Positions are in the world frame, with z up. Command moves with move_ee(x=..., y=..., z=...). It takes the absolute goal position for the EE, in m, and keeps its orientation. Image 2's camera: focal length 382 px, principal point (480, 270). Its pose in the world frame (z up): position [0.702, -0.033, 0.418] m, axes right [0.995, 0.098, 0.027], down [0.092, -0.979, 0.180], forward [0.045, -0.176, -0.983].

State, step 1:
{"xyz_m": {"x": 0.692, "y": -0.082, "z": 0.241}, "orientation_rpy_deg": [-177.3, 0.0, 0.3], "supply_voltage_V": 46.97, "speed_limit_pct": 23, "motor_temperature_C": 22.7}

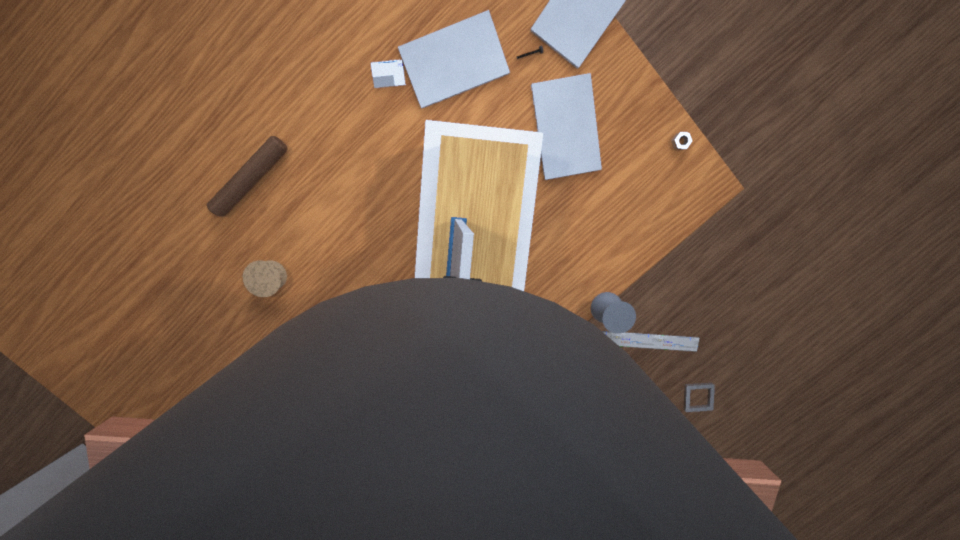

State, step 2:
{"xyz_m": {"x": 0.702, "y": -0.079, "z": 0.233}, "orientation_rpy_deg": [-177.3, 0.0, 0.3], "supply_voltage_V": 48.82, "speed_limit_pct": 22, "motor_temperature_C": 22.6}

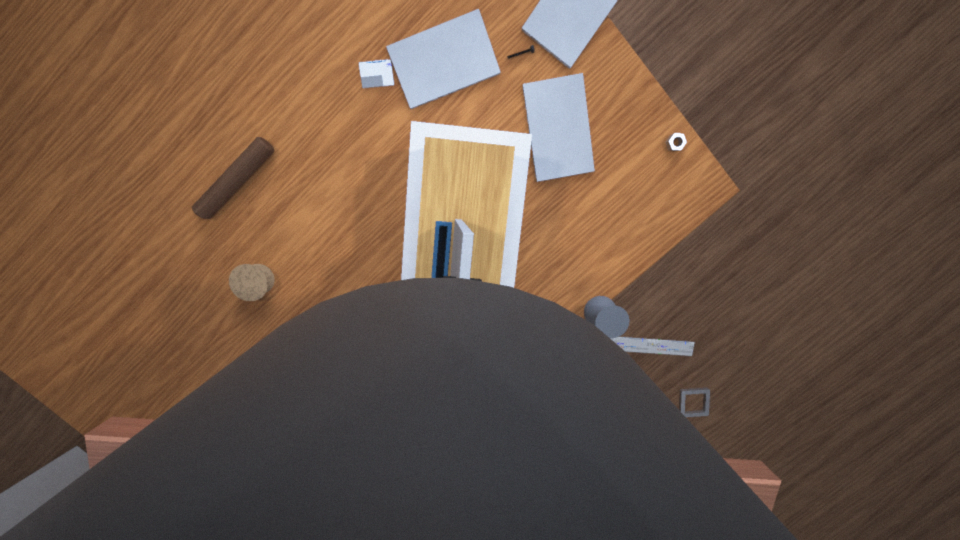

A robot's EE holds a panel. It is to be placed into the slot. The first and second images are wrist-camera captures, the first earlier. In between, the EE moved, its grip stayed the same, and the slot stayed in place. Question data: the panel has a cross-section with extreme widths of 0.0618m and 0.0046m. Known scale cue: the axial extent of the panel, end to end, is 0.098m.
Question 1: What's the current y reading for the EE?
-0.079 m
